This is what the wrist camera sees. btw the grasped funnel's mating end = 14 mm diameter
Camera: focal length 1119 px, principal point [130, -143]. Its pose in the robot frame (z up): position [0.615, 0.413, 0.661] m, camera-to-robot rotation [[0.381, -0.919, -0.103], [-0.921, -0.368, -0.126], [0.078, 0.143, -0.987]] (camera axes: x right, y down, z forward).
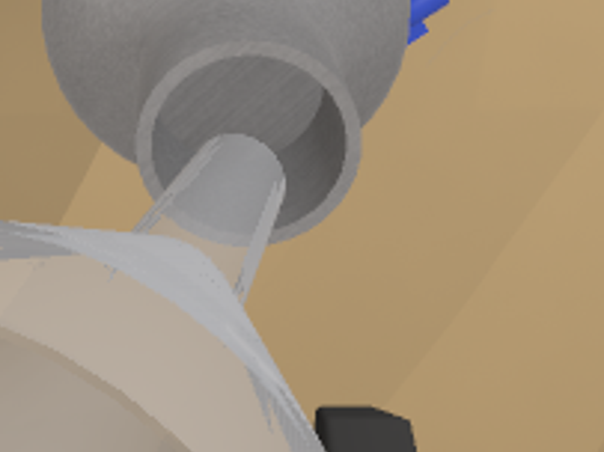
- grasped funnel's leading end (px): [239, 177]
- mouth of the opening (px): [248, 146]
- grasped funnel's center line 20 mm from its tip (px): [186, 268]
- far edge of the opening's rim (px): [262, 232]
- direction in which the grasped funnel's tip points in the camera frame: [0.36, -0.21, 0.91]
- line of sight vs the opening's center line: 28°
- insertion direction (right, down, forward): [0.02, -0.23, 0.97]
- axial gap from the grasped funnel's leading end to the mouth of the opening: 4.4 mm
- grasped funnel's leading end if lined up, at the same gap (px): [251, 164]
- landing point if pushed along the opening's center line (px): [236, 158]
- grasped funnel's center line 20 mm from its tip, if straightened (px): [254, 278]
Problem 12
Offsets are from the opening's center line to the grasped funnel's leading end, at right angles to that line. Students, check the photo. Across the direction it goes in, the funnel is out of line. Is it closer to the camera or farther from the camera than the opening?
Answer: Farther
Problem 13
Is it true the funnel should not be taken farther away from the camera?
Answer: Yes
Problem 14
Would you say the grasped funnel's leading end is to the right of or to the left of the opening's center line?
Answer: left
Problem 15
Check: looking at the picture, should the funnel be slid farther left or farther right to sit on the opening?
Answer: Farther right
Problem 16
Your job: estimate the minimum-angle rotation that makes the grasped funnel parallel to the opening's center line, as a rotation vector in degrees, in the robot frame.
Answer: [19, 7, 2]
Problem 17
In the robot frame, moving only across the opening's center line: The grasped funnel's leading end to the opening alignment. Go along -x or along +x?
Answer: +x
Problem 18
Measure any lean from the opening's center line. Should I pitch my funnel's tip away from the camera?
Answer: No.
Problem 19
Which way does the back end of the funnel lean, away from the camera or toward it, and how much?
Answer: Toward the camera, 4 degrees.
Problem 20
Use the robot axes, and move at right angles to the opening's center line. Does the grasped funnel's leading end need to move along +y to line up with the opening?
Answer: no
